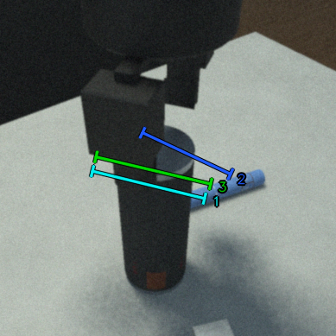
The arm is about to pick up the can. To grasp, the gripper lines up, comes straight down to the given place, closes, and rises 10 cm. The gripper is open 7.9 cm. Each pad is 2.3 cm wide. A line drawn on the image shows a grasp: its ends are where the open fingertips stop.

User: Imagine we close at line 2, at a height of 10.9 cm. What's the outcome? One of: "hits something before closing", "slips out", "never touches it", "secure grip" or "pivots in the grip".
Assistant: slips out
